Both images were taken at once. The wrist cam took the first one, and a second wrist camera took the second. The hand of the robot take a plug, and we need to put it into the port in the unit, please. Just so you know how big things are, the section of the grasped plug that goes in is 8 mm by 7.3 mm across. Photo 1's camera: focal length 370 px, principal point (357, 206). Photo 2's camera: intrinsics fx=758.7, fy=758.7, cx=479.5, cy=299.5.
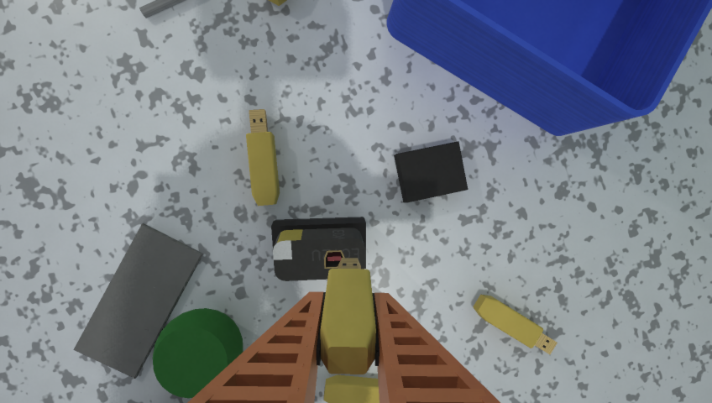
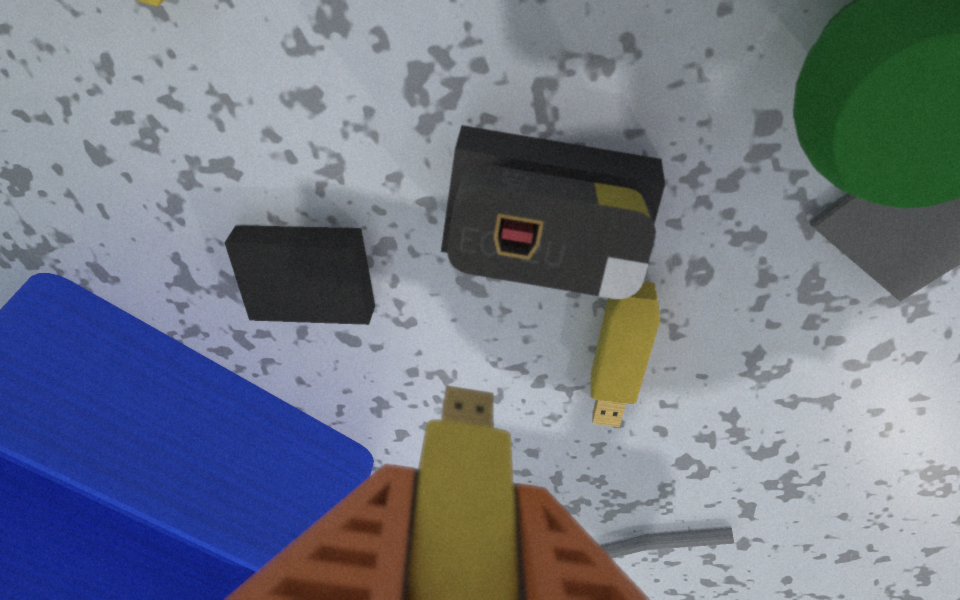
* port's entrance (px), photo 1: (334, 259)
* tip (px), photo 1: (349, 267)
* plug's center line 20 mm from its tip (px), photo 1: (348, 295)
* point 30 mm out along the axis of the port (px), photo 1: (336, 290)
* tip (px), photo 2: (466, 405)
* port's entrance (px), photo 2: (517, 237)
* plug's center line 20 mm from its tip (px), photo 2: (463, 483)
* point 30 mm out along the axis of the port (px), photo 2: (511, 299)
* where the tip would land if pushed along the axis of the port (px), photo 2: (484, 298)
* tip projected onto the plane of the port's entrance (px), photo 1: (343, 228)

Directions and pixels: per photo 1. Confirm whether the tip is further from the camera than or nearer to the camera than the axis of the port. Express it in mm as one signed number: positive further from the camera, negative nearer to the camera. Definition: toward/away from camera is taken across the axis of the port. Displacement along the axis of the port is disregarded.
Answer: -15.1

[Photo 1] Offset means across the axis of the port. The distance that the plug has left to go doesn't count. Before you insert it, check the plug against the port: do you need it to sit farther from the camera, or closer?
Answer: Farther

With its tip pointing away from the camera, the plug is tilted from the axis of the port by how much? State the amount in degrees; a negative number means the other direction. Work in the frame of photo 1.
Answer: 0

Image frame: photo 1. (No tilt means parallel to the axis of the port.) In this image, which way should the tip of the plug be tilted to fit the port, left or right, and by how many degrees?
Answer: Left, 4 degrees

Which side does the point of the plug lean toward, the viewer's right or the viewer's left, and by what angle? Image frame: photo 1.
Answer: The viewer's right, 4°

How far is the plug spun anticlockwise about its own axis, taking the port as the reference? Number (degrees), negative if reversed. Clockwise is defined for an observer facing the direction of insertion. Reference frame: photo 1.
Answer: -2
